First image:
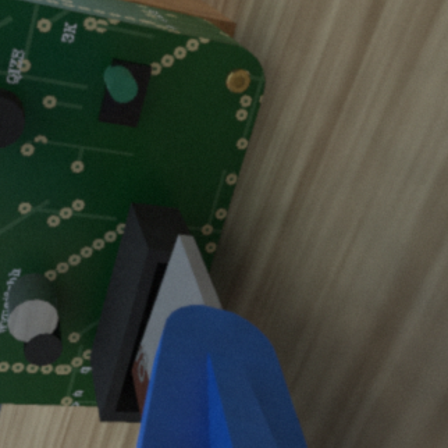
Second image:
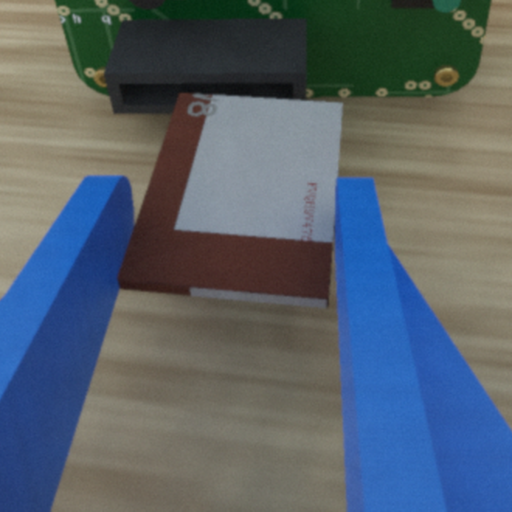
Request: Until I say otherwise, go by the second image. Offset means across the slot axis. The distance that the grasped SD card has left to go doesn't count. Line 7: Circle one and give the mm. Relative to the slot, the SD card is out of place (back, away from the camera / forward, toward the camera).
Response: Forward, toward the camera, 2.6 mm
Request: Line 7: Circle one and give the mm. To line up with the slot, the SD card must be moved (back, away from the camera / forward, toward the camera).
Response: Back, away from the camera, 2.6 mm
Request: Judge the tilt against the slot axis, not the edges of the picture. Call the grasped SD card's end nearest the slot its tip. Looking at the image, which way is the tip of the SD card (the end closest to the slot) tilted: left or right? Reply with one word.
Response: right
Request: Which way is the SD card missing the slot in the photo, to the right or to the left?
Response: It's missing it to the right.
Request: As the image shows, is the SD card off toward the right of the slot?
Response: Yes
